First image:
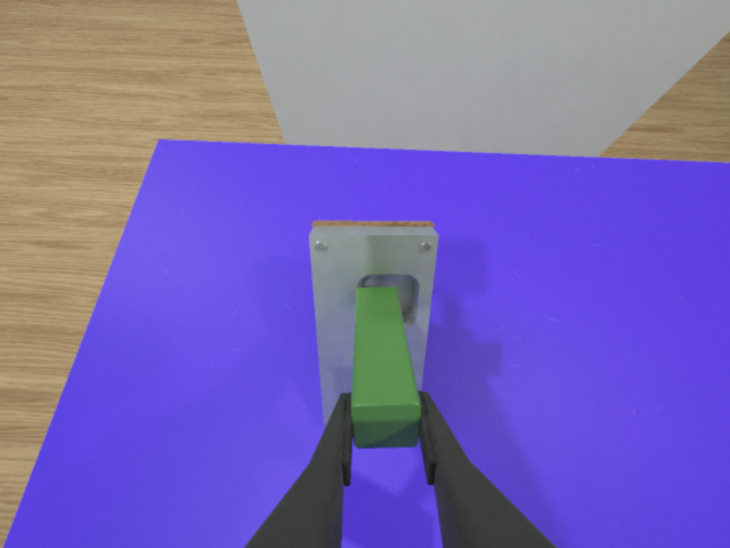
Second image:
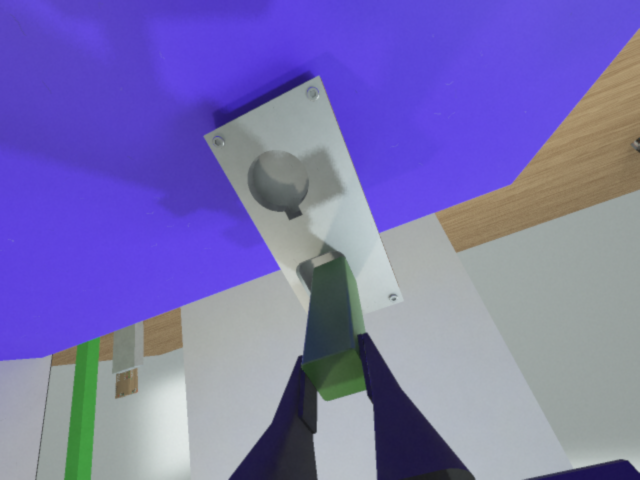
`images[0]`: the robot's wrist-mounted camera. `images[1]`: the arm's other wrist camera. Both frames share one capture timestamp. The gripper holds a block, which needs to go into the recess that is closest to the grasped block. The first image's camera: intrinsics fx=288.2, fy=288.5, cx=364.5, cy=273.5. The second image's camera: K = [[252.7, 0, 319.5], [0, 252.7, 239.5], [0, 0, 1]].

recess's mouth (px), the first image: (387, 301)
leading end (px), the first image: (376, 304)
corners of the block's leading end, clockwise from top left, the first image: (355, 287), (396, 286), (396, 319), (357, 320)
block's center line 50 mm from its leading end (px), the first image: (382, 378)
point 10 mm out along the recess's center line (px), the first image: (388, 312)
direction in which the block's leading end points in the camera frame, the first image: [-0.01, -0.45, 0.89]
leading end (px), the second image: (335, 275)
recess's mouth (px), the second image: (326, 277)
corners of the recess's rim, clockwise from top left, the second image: (295, 267), (339, 250), (356, 287), (314, 302)
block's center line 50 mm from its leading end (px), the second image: (337, 336)
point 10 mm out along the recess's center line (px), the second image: (326, 287)
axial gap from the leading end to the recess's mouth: 1.8 mm
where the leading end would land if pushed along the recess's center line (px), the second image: (334, 273)
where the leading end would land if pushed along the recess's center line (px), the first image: (376, 302)
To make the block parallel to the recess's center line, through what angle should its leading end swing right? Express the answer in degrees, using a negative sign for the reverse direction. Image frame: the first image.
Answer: 0
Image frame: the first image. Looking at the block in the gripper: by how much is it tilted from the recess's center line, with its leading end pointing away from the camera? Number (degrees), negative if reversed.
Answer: -2
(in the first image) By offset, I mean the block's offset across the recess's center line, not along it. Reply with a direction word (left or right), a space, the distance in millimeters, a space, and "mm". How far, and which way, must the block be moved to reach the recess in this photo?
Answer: right 5.8 mm
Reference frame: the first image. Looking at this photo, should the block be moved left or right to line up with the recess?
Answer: It should be moved right.
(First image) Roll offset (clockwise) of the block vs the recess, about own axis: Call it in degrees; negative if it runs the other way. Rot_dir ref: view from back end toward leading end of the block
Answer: -2
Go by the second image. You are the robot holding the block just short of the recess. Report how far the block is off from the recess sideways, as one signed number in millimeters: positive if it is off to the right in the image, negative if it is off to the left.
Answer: +5.3 mm
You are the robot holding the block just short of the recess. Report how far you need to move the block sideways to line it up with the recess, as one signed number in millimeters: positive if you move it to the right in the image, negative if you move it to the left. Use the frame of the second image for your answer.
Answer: -5.3 mm
